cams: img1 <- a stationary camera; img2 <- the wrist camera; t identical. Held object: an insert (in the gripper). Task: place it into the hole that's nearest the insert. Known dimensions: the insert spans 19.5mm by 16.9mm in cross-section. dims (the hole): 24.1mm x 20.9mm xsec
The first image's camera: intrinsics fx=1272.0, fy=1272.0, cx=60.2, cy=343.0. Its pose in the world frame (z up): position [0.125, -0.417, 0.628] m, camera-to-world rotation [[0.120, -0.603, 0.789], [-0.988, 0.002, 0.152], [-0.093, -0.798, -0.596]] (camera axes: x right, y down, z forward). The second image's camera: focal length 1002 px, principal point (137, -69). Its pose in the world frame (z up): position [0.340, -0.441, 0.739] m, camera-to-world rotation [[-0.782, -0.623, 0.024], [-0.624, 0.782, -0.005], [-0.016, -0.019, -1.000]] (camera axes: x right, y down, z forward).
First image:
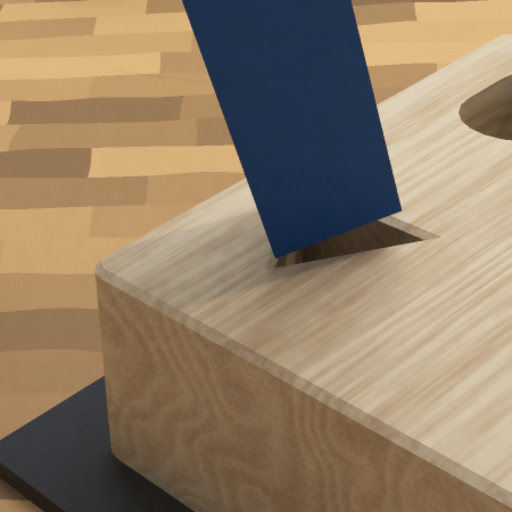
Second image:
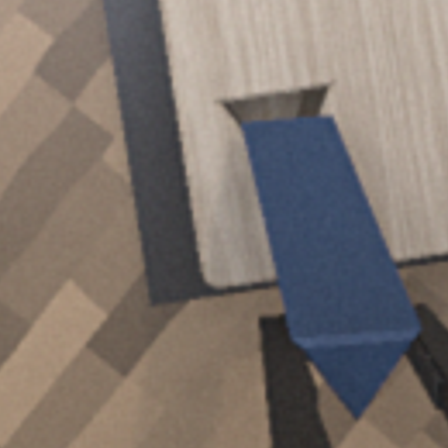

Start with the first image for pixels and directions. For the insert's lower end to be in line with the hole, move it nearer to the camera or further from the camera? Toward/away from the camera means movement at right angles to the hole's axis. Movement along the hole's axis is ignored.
further

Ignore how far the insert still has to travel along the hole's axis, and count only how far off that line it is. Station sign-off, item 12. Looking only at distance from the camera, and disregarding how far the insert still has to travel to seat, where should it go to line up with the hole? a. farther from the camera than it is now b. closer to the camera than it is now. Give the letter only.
a

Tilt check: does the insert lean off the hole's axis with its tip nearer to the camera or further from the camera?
further

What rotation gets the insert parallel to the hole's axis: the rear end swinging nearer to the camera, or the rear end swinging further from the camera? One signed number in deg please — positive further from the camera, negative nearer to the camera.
15

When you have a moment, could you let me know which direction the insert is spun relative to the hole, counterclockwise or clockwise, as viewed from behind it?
Clockwise

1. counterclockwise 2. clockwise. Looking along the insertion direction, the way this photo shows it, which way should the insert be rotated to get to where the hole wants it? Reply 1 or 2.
1

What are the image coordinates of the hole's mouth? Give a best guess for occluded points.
(335, 226)

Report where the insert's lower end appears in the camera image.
(328, 214)

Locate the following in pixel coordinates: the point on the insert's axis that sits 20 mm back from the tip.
(299, 118)

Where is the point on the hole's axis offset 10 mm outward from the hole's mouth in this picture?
(337, 169)

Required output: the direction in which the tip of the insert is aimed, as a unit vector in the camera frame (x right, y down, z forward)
[0.36, 0.60, 0.71]

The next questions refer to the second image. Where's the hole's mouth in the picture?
(280, 126)

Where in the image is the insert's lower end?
(286, 139)

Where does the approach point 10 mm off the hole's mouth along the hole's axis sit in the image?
(287, 135)

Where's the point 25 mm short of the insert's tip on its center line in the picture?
(308, 208)

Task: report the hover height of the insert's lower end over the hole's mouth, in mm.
3.3

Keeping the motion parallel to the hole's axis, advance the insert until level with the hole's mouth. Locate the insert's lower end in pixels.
(284, 136)

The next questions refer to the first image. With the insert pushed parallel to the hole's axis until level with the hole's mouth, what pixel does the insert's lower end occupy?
(327, 233)

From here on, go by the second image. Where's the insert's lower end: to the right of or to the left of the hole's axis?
right

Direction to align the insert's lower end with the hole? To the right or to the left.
left

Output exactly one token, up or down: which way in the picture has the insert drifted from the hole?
down

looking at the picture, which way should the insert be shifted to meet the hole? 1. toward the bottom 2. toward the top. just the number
2

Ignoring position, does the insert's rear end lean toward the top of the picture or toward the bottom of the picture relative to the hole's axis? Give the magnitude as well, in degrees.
20 degrees down

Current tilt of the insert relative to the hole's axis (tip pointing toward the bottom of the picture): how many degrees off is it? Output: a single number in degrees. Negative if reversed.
-20
